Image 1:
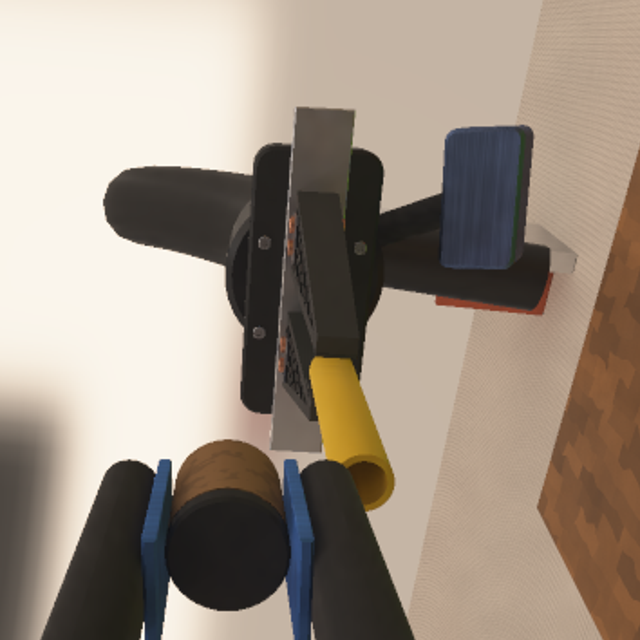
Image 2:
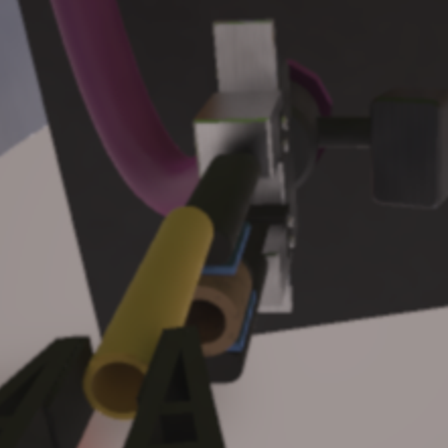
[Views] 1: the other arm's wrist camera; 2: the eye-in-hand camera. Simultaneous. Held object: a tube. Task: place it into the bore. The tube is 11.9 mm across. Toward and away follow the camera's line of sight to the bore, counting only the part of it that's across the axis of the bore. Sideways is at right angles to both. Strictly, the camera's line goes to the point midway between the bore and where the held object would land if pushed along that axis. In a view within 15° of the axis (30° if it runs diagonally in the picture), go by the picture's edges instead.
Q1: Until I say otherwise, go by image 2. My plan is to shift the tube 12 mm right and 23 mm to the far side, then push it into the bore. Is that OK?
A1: No. Swing the tube's rear end 2.7° to the far side, pivoting on its tip. Then make that move, and slide it straight in.
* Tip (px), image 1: (363, 483)
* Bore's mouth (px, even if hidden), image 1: (227, 490)
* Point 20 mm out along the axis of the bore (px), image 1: (227, 456)
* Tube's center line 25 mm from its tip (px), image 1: (350, 438)
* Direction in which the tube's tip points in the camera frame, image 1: [-0.03, 0.42, -0.91]
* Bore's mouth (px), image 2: (201, 321)
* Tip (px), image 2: (187, 230)
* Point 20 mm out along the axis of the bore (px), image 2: (187, 359)
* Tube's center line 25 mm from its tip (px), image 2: (172, 267)
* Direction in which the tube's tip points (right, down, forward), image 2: [-0.01, -0.41, 0.91]
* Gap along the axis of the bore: 4 mm
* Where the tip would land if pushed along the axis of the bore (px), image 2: (190, 225)
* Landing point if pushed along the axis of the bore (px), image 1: (366, 490)
